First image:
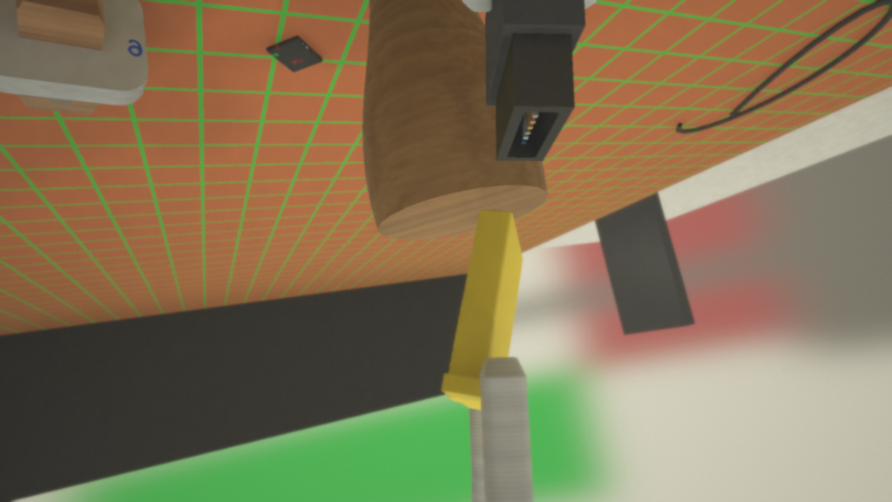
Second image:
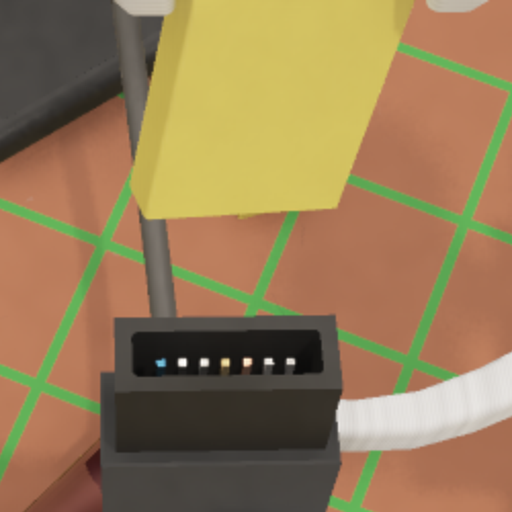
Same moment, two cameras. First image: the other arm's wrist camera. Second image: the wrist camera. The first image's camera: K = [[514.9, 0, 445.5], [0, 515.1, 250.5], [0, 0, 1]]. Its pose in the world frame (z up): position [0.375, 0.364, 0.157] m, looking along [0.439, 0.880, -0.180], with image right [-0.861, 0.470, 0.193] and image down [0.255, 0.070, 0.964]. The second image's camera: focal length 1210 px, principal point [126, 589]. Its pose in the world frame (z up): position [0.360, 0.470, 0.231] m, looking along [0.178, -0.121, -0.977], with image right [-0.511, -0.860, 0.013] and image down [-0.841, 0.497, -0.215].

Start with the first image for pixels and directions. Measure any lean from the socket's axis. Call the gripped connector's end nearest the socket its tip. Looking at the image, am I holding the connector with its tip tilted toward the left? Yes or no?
No

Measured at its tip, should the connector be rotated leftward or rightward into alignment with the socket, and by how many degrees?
Leftward, 9.1°

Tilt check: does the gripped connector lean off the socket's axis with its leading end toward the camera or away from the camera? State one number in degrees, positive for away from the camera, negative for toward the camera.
11.8

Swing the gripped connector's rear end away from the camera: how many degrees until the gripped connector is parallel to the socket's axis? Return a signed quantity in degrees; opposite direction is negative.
11.8

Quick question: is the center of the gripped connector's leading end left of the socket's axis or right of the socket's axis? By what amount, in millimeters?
Left, 4.3 mm

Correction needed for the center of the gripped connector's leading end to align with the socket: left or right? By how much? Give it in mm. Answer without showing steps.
Right, 4.3 mm

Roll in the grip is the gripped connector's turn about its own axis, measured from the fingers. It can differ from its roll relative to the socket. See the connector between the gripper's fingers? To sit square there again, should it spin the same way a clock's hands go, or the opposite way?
It should spin the same way as a clock's hands, by 16.3°.

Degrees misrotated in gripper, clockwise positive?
-16.3°

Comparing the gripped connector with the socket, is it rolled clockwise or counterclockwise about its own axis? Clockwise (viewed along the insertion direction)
Counterclockwise

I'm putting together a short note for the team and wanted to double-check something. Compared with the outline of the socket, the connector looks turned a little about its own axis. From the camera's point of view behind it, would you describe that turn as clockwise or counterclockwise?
Counterclockwise

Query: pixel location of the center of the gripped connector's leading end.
[503, 235]

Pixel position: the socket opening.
[530, 137]

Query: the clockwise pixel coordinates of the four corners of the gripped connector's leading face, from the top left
[479, 208], [512, 210], [523, 258], [496, 255]

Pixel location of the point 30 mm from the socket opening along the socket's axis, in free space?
[535, 336]

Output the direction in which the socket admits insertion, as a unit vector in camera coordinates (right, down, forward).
[0.00, -0.98, 0.18]

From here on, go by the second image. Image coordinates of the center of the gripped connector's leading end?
[234, 198]

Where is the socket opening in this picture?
[227, 352]

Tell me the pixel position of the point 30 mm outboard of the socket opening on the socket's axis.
[260, 98]

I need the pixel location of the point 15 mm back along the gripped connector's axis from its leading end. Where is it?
[285, 24]

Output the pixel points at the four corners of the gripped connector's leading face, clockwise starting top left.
[127, 185], [317, 176], [337, 210], [144, 222]

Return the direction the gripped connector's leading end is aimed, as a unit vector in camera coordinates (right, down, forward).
[-0.17, 0.57, 0.81]

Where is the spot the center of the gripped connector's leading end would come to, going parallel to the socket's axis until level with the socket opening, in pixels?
[220, 313]

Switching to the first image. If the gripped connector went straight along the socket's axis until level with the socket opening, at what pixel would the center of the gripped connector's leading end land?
[501, 137]
